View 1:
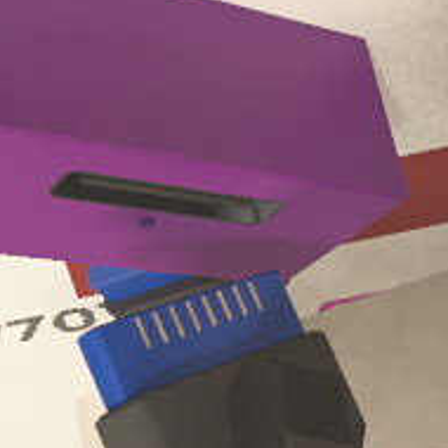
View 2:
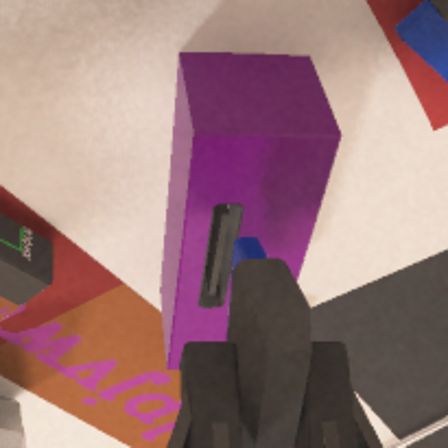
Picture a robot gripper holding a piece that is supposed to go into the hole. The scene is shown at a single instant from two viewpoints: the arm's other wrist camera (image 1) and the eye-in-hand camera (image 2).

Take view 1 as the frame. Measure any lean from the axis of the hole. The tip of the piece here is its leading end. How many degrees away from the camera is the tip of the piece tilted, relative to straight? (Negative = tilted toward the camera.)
-15°

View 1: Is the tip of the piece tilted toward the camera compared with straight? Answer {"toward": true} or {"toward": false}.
{"toward": true}

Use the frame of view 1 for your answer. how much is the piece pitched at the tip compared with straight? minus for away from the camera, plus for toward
+15°

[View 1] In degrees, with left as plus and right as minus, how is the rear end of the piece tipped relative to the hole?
-12°

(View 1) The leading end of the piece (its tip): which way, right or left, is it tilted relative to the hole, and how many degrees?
Left, 12°

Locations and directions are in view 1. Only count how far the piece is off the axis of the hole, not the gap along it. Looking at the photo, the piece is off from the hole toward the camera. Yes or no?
No

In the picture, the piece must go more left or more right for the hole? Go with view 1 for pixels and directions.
More right

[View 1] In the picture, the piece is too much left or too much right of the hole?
Too much left

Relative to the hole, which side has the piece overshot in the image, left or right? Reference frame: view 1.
Left
